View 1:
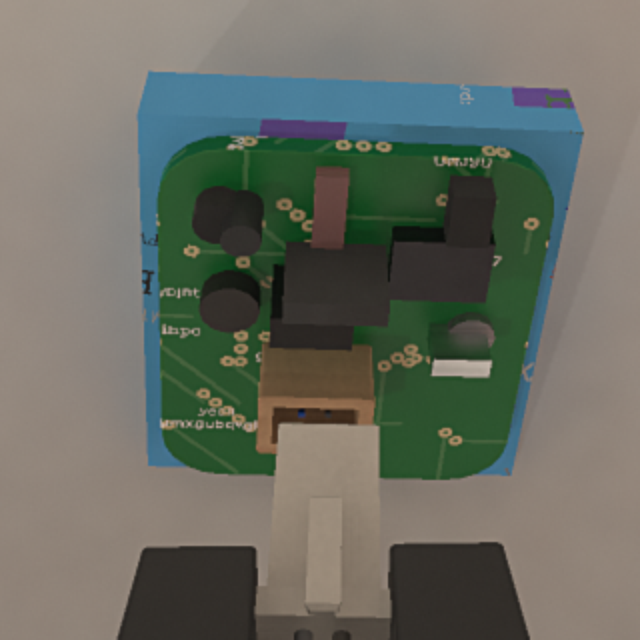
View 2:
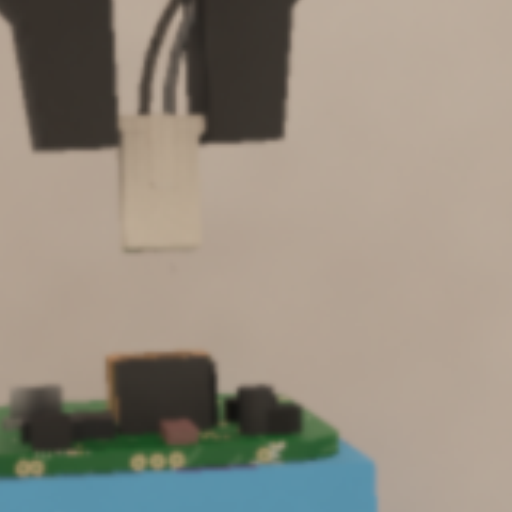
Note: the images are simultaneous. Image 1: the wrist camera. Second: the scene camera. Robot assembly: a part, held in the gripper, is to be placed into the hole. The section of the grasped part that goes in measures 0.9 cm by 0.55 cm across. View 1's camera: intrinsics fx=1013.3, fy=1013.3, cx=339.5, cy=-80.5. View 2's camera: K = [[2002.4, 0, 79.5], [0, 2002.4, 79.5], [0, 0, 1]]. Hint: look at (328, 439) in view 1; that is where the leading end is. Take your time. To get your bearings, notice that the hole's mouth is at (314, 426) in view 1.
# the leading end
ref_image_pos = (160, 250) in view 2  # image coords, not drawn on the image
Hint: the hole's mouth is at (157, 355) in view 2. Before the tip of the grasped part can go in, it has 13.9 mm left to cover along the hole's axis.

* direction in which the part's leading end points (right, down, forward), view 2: [0.02, 0.99, -0.16]
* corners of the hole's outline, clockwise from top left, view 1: (272, 407), (359, 409), (355, 446), (271, 443)

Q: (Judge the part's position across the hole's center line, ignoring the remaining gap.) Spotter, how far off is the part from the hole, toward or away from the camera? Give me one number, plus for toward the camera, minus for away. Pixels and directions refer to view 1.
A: +16.5 mm

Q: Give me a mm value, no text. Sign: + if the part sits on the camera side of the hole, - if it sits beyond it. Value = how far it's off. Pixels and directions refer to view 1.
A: 16.5
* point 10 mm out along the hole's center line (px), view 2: (153, 276)

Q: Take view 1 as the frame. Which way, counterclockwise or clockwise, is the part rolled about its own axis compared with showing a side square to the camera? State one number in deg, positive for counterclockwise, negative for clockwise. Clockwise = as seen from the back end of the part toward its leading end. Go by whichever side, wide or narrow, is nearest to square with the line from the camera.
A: 1

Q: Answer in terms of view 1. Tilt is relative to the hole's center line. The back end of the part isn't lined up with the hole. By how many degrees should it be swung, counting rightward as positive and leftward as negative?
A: +2°
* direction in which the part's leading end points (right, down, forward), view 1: [0.02, -0.54, 0.84]
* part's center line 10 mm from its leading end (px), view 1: (325, 555)
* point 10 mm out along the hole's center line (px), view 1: (314, 513)
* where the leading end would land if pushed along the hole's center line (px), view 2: (166, 367)

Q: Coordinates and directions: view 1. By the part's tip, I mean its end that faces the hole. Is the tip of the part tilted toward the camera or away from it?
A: toward

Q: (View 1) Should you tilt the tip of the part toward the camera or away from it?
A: away
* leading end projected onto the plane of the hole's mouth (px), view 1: (327, 319)
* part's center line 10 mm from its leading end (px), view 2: (157, 166)

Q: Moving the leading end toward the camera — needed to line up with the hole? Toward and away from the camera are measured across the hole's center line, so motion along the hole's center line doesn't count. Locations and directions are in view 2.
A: no

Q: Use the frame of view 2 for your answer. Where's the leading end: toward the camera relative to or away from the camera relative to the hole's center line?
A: toward
